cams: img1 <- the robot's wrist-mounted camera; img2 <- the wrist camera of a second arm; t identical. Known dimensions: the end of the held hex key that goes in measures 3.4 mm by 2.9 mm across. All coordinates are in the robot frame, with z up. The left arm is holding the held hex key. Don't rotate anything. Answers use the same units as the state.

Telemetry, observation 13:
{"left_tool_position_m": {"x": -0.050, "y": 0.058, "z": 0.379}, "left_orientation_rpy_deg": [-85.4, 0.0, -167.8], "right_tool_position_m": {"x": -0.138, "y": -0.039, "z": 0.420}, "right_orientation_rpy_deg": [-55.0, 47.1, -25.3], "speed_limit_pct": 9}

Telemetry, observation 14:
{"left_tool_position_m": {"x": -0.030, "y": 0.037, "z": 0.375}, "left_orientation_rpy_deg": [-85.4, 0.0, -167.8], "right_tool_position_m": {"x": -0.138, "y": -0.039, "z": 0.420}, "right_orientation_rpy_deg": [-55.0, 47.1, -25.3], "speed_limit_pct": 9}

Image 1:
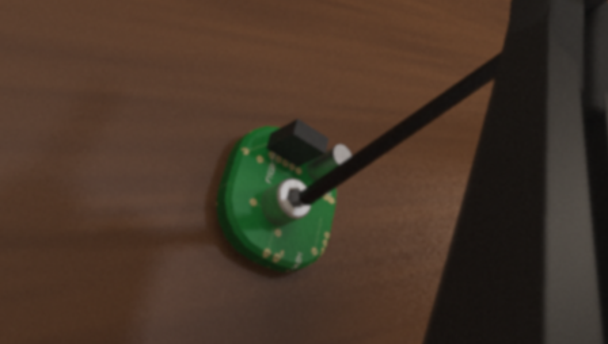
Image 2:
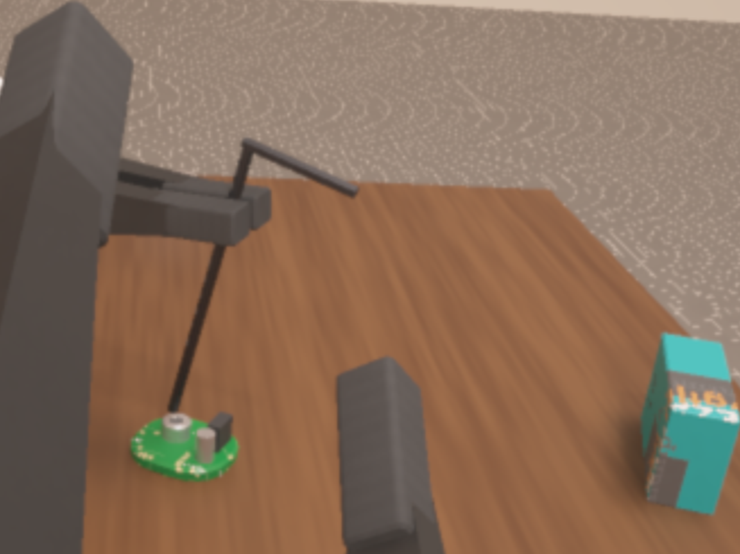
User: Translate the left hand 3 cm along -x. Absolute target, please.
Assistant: {"x": -0.060, "y": 0.037, "z": 0.375}
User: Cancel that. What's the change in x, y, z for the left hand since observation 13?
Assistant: {"x": 0.020, "y": -0.021, "z": -0.004}
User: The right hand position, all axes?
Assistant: {"x": -0.138, "y": -0.039, "z": 0.420}
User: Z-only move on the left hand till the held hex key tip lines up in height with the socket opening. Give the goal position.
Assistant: {"x": -0.030, "y": 0.037, "z": 0.372}
